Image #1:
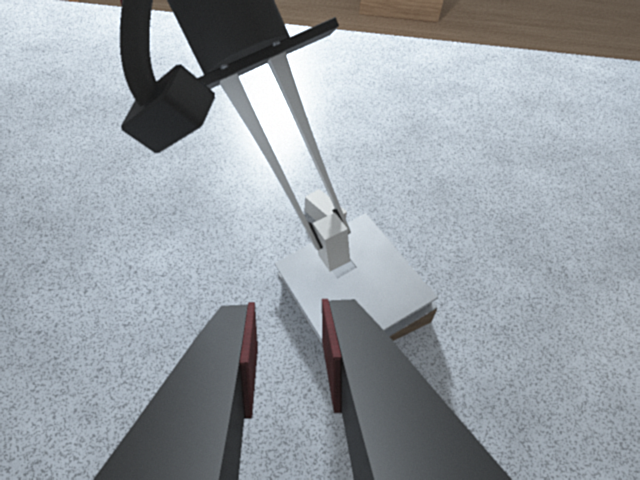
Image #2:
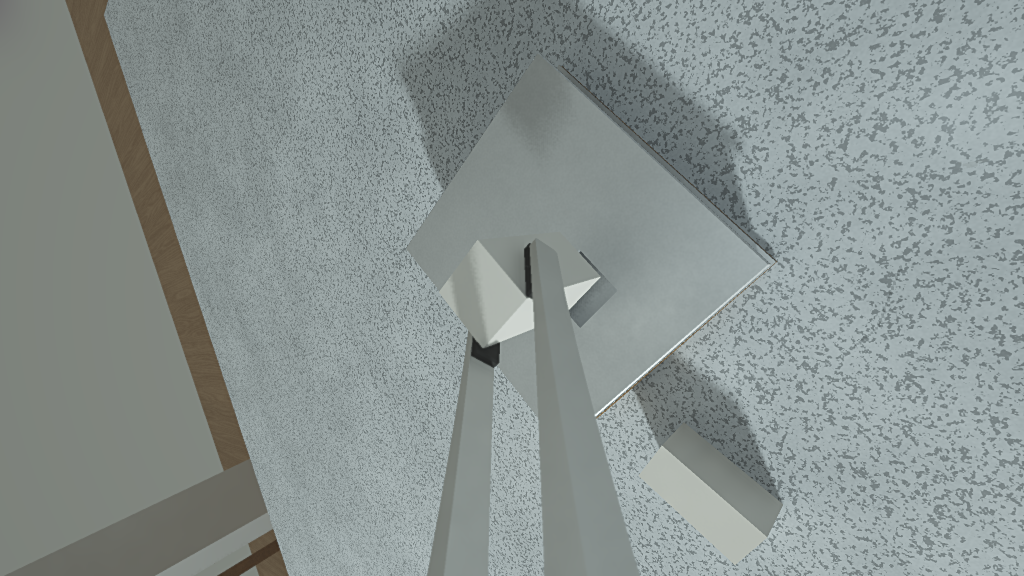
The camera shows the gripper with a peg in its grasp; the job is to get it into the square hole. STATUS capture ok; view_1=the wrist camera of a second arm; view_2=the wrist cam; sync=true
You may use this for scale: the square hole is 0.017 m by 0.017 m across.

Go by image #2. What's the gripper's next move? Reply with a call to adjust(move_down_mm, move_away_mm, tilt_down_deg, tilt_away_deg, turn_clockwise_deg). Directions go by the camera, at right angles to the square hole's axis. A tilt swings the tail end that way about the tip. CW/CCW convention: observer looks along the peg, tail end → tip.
adjust(5.0, 3.0, -3, -2, -1)
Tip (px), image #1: [334, 258]
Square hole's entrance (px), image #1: [341, 264]
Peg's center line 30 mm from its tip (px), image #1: [330, 231]
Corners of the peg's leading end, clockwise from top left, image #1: [318, 255], [338, 245], [350, 261], [329, 271]
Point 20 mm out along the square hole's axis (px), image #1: [338, 249]
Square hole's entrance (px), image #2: [579, 289]
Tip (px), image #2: [560, 275]
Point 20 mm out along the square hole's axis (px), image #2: [548, 295]
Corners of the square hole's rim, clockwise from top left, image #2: [579, 249], [617, 290], [580, 328], [545, 287]
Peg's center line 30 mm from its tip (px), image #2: [496, 291]
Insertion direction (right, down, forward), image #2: [0.54, -0.09, 0.84]
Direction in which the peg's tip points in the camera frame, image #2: [0.56, -0.14, 0.82]
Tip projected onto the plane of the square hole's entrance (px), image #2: [585, 271]
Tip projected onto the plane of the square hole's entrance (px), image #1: [336, 270]
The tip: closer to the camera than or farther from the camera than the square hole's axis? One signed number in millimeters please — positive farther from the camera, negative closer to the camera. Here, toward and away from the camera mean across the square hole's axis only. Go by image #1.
-4
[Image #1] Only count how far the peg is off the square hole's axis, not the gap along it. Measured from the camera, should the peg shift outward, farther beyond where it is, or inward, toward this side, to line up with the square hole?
Outward
